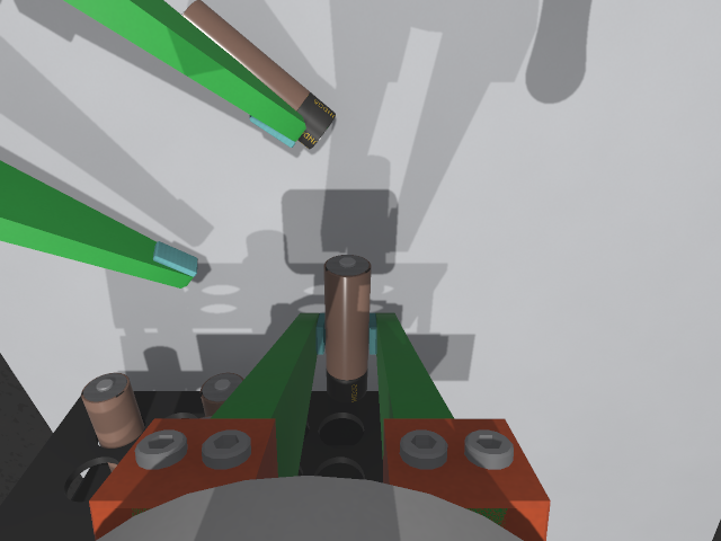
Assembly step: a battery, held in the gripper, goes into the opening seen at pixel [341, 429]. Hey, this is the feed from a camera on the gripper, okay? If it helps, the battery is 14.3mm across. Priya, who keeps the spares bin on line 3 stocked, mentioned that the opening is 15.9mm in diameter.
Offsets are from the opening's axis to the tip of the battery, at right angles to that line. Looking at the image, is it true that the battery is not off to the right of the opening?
No

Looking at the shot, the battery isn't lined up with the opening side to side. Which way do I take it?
Left

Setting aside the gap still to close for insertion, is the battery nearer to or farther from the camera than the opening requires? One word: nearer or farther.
farther

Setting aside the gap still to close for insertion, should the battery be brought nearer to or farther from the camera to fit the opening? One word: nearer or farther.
nearer
